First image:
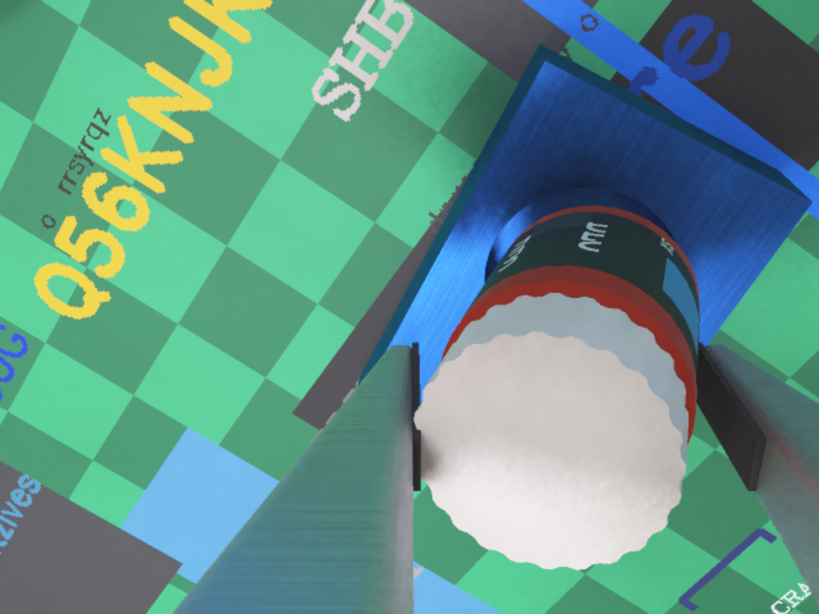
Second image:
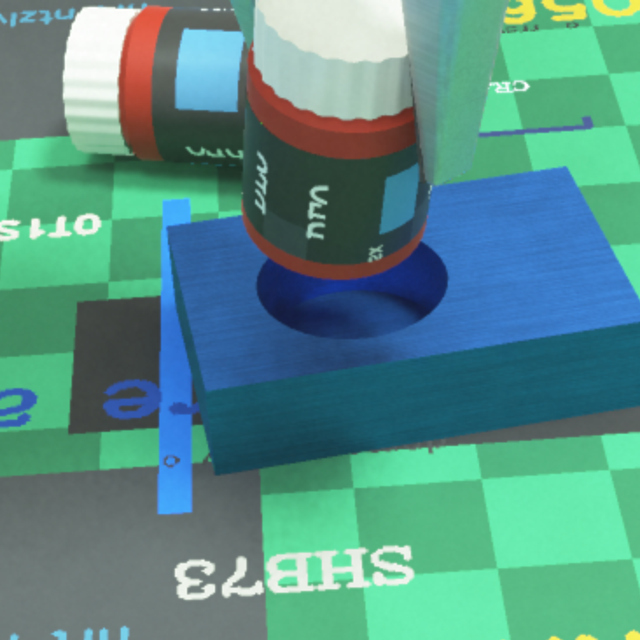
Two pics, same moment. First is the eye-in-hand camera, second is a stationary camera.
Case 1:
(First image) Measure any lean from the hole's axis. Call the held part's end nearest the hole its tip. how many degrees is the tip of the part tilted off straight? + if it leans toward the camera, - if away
-5°
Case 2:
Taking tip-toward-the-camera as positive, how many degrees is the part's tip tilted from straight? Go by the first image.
-5 degrees
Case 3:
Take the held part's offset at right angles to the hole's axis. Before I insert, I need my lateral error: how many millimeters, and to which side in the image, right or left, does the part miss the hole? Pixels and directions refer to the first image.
1 mm, right
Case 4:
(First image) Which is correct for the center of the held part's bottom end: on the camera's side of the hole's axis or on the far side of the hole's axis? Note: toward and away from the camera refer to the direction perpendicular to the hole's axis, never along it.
Camera's side
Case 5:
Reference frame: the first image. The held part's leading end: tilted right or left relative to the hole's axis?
Right
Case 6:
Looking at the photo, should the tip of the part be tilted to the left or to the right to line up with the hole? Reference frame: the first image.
To the left.
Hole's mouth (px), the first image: (581, 281)
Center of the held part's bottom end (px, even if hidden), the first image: (594, 299)
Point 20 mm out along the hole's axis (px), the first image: (592, 329)
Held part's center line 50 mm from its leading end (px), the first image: (543, 454)
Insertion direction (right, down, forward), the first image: [0.09, -0.42, 0.90]
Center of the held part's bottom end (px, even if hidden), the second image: (333, 219)
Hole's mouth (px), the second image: (351, 280)
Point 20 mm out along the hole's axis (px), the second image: (347, 190)
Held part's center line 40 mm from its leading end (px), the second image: (349, 48)
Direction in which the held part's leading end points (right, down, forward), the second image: [-0.05, 0.63, 0.78]
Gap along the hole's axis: 15 mm
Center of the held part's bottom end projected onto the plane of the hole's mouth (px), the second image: (336, 285)
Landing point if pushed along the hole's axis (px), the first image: (586, 266)
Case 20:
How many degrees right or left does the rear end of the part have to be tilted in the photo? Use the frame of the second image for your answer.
6° left.
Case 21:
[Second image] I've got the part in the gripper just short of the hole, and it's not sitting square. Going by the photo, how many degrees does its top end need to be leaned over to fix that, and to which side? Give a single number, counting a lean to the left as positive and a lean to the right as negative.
6°
